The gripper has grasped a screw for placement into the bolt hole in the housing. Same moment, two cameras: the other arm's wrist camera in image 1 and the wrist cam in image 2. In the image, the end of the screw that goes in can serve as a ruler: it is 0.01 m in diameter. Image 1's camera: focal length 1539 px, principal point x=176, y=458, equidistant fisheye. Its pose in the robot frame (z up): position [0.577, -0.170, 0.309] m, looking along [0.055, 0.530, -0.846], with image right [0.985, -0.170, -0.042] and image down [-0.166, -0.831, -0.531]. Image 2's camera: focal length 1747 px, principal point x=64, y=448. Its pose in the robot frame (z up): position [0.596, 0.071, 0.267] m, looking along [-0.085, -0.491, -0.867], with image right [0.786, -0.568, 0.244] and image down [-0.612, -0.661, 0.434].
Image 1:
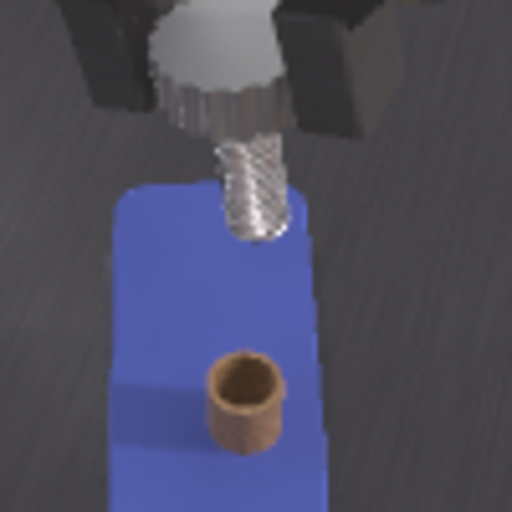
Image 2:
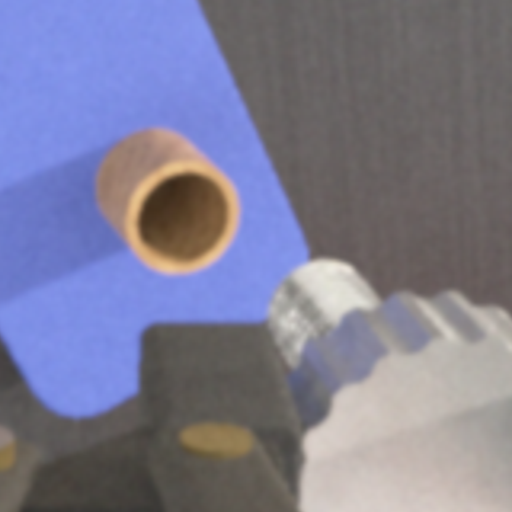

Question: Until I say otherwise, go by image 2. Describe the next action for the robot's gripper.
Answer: Swing the screw's back end 7° right, pivoting on its leading end. Move the screw 0.6 mm left and 4.2 mm down in the image. Then push it straight in.
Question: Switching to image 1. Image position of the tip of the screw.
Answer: x=258, y=221
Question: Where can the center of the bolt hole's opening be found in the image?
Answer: x=245, y=381
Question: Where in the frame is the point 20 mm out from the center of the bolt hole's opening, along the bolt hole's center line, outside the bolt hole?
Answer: x=244, y=312
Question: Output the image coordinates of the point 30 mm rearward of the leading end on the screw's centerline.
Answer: x=237, y=76
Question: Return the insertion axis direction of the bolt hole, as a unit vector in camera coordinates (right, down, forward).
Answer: [0.04, 0.53, 0.85]
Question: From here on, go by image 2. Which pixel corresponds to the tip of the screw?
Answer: x=316, y=308
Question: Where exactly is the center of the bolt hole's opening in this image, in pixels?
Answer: x=183, y=218
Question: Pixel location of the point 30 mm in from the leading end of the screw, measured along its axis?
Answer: x=416, y=443
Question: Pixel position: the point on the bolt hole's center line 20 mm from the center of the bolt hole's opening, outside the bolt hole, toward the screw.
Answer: x=241, y=279
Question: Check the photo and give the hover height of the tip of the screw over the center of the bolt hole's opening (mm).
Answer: 39.0 mm
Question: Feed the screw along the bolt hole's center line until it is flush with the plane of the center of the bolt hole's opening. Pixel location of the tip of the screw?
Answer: x=189, y=182
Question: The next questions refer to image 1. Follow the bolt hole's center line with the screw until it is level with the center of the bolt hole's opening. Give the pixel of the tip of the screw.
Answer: x=258, y=365
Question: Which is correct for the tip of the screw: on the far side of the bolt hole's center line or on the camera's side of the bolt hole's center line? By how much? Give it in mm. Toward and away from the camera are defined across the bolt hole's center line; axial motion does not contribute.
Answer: far side, 3.6 mm
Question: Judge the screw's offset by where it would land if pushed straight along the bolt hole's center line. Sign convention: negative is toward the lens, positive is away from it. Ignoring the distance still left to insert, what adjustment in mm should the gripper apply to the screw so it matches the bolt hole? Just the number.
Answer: -3.6
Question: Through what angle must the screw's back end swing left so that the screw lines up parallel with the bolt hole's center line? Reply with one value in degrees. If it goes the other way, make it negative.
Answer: -6
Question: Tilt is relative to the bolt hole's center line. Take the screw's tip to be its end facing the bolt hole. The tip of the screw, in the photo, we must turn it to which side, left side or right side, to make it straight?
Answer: left
